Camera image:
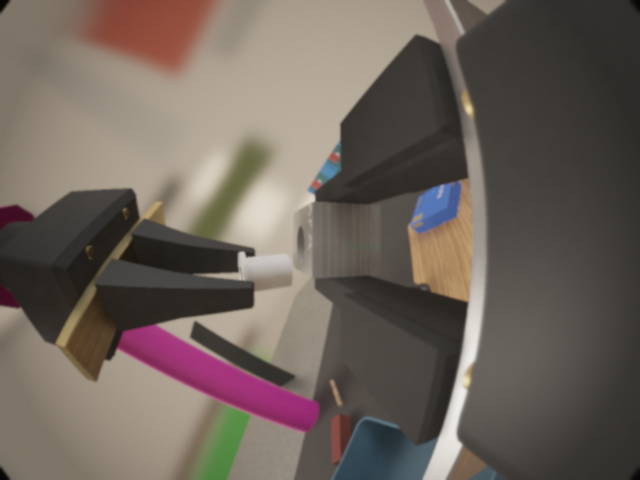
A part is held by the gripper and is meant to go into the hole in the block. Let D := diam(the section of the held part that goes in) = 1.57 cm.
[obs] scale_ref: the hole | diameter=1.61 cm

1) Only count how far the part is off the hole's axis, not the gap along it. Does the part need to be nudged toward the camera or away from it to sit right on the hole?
Toward it
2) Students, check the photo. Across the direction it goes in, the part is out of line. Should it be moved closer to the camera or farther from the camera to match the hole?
Closer
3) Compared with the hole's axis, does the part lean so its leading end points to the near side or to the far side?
far side
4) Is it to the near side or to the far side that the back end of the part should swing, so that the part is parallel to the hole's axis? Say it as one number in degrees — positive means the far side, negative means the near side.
8
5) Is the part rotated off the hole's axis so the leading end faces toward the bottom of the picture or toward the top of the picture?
up
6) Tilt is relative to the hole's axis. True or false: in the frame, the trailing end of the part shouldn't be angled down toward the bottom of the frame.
True
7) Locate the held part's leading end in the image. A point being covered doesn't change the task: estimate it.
(287, 270)
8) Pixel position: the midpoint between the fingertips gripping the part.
(254, 276)
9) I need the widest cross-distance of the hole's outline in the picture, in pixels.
36 px
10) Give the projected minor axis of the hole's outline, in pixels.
8 px
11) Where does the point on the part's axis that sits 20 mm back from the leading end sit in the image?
(245, 275)
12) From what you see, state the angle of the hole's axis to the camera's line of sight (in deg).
78°
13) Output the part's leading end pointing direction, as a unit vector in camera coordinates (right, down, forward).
[0.91, -0.08, 0.42]
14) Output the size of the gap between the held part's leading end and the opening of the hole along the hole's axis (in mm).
4.6 mm
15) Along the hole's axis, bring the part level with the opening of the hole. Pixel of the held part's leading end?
(296, 270)
